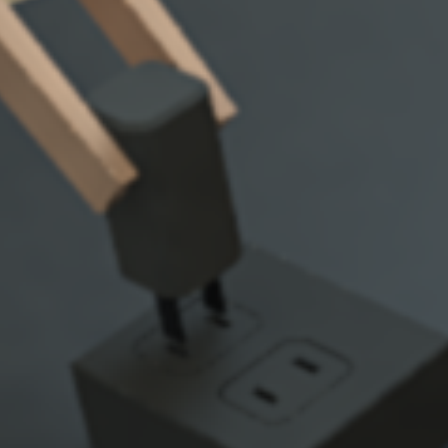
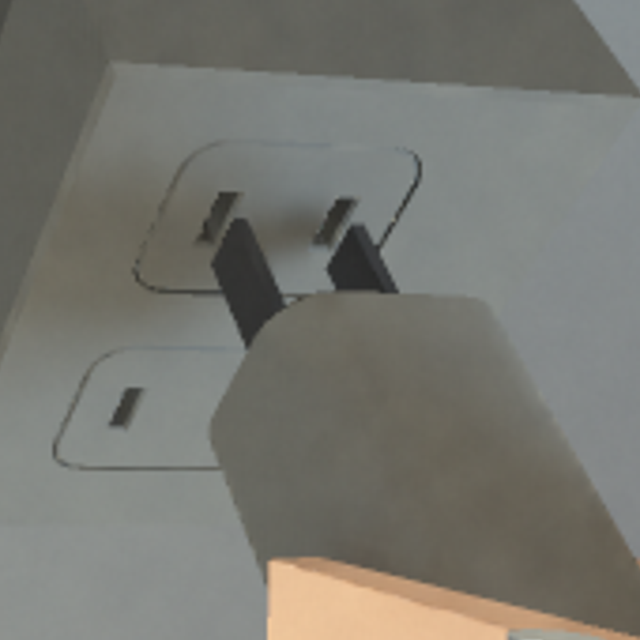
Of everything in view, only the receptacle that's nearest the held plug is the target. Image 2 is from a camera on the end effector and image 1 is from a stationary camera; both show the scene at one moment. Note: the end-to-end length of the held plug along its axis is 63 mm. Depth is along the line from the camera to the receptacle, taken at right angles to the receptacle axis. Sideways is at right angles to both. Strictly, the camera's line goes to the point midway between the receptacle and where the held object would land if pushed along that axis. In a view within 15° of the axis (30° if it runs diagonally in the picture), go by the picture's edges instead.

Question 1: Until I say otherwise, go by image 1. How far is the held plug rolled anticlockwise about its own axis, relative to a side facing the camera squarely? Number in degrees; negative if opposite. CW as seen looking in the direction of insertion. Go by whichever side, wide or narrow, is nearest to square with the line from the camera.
35

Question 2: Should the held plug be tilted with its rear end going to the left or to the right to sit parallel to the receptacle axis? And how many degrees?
0°

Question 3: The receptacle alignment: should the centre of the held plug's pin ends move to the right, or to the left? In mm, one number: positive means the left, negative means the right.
0.1
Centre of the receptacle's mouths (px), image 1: (197, 335)
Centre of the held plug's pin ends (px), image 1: (196, 325)
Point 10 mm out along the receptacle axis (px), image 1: (190, 300)
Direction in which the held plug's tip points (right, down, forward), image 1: [0.13, 0.83, 0.54]
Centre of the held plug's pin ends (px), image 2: (285, 241)
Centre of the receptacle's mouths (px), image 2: (276, 222)
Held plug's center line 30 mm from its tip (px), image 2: (398, 480)
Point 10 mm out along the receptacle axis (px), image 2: (310, 294)
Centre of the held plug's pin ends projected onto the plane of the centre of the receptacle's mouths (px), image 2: (277, 222)
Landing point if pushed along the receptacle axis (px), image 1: (198, 334)

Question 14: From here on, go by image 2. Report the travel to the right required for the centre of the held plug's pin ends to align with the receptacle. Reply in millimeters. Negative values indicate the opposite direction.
-0.1
